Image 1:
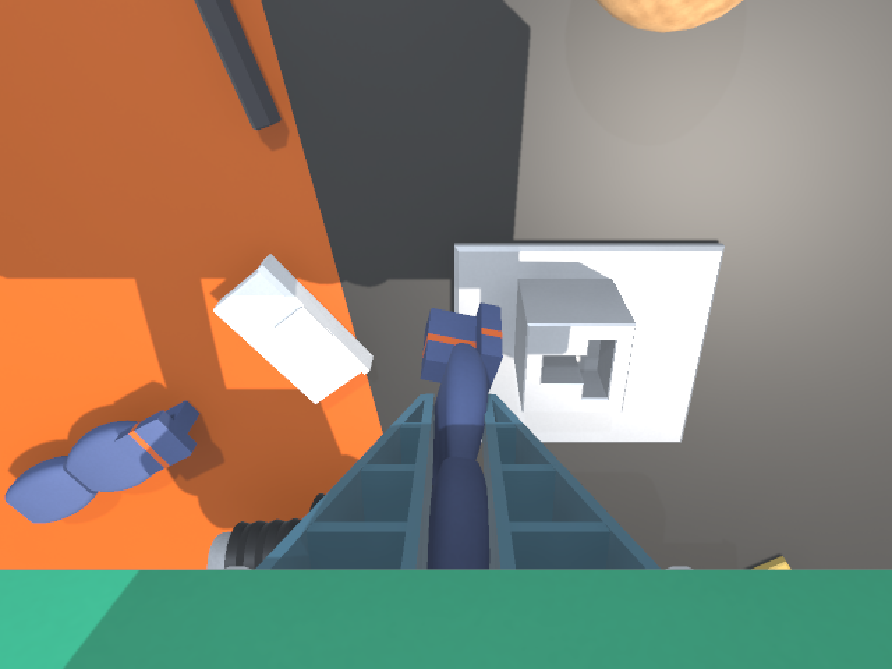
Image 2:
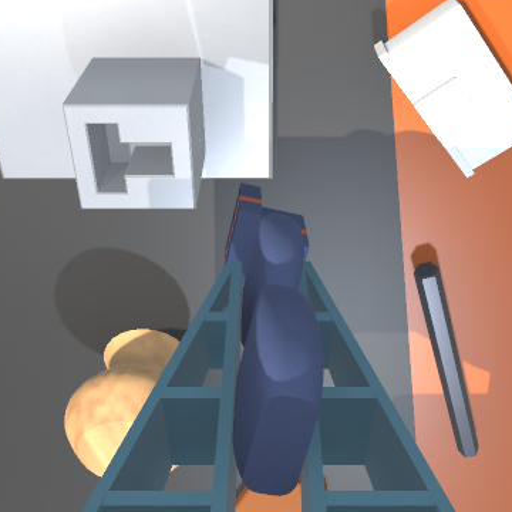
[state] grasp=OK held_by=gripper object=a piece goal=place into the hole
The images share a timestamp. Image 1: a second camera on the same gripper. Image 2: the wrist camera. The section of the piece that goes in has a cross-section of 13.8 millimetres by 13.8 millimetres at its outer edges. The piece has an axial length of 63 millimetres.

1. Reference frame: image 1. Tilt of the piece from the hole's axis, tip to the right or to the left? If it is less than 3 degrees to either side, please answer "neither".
Right

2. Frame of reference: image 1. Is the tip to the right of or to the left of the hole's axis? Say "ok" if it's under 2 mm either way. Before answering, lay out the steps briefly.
Tip at [460, 323], hole at [576, 370]
Gap along the axis ≈ 1.8 mm
Pushed straight in, it lands at [460, 319]
Its miss has a component of 106.4 px to the left
Scale that way ≈ 4.61 px/mm
Offset = 106.4 / 4.61 = 23.1 mm
Final answer: Left

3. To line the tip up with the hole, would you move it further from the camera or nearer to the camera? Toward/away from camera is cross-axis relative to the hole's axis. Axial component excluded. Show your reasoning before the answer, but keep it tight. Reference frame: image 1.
Image 1: tip at [460, 323], hole at [576, 370]
Image 2: tip at [266, 220], hole at [131, 160]
Let g be the gap along the axis, d the offset away from image 1's camera, and s the offset to the right in image 1
s ≈ -23.1 mm
In image 1 it looks -16.3 mm out along the axis: 0.56 g + 0.82 d + 0.12 s = -16.3
In image 2 it looks 2.4 mm out along the axis: 0.54 g - 0.7 d + 0.47 s = 2.4
Solving: g = 1.7 mm, d = -17.6 mm
Final answer: Further

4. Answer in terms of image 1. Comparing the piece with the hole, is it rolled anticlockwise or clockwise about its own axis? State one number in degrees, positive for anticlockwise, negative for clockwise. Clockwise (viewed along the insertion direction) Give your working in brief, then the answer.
Across its tip, its midline runs from [429, 317] to [490, 329]
Matched to the hole, that would run from [429, 322] to [491, 323]
So it's rolled about 14° clockwise
Final answer: -14

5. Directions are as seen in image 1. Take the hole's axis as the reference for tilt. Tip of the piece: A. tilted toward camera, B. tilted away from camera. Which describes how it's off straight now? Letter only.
A

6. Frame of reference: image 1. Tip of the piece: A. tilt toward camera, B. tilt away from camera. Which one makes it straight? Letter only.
B
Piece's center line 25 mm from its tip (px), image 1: [456, 415]
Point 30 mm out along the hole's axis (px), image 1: [604, 460]
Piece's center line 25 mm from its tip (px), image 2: [270, 279]
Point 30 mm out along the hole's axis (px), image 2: [95, 259]
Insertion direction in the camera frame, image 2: [0.00, -0.52, 0.86]
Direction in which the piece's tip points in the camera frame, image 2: [-0.03, -0.31, 0.95]
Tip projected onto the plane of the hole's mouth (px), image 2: [266, 214]

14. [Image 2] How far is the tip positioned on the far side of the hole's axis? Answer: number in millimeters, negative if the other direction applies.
7.7

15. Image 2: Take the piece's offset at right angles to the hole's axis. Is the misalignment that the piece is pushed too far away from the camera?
Yes
